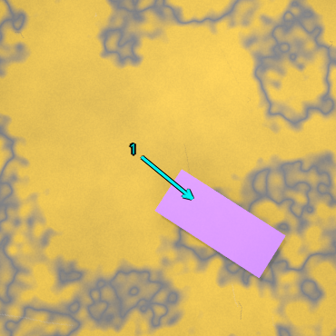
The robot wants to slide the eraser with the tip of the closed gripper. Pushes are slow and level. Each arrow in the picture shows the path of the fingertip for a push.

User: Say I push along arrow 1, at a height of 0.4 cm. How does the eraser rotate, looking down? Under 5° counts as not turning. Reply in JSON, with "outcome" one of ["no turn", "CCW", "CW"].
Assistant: {"outcome": "no turn"}
